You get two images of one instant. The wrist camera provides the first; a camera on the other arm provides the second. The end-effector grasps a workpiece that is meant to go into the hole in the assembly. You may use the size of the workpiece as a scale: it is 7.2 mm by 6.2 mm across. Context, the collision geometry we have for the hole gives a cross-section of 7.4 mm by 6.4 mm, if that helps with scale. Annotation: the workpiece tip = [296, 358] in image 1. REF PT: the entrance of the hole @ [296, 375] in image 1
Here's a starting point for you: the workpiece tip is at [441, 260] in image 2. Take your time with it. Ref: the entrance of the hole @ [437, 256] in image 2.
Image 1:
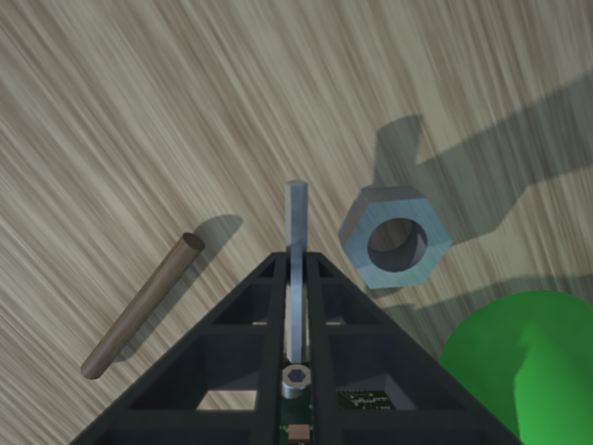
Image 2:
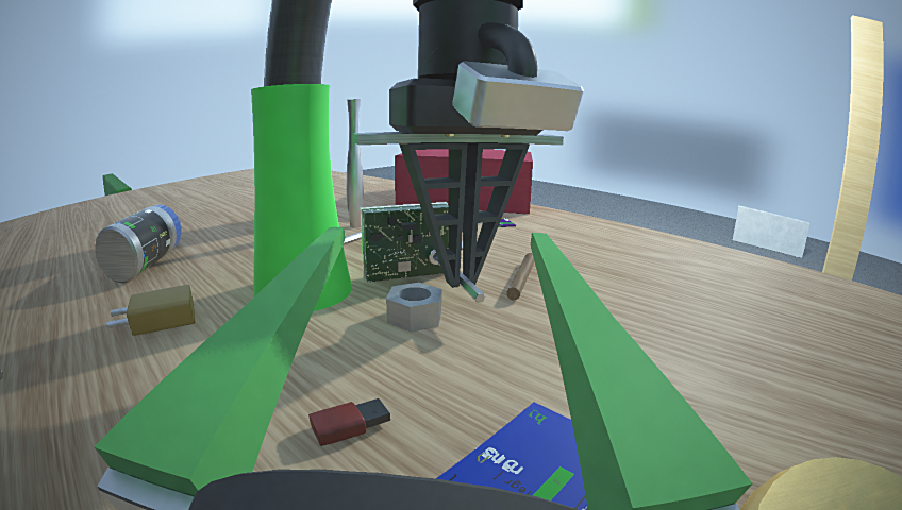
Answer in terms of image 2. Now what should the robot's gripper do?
It's lined up and straight, so guide it straight in.
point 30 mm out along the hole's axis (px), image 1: [296, 310]
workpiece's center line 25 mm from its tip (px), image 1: [296, 301]
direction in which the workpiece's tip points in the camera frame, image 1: [0.00, 0.94, 0.35]
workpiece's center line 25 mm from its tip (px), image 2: [453, 272]
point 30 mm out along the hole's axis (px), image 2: [451, 270]
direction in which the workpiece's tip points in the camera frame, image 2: [-0.36, -0.32, 0.88]
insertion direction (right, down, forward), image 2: [-0.36, -0.31, 0.88]
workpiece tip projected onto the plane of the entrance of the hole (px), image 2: [437, 256]
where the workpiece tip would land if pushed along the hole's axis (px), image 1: [296, 375]
